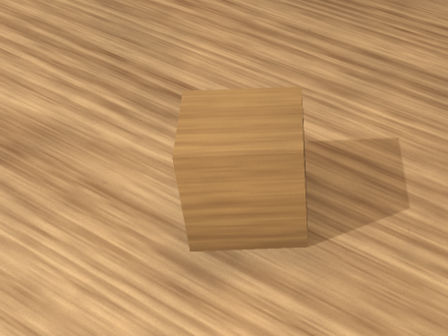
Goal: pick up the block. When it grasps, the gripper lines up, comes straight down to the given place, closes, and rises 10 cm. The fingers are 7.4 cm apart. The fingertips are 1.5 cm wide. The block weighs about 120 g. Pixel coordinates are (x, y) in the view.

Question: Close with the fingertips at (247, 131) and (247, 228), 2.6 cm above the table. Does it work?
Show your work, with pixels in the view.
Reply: Way in: clear.
The fingers overlap it by 3.8 cm from their tips.
Width at the pads: 5.1 cm
Once gripped, the pads press on it head-on.
Weight: about 120 g
Center of mass: (245, 169), 0.2 cm horizontally from the middle of where it's gripped
The pads can hold that.
Answer: Yes.
